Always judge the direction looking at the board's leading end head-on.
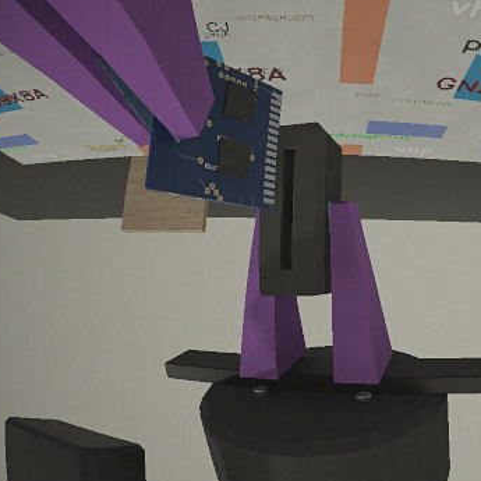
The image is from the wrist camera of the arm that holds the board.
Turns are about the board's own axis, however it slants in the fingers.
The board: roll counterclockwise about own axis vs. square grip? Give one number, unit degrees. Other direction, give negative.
0
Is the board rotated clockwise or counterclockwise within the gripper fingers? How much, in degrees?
0 degrees
